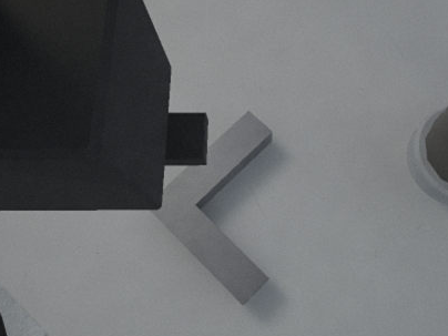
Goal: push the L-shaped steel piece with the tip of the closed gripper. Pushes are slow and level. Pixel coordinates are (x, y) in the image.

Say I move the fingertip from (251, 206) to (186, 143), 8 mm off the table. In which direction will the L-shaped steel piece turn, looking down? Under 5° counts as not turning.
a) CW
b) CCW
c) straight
b
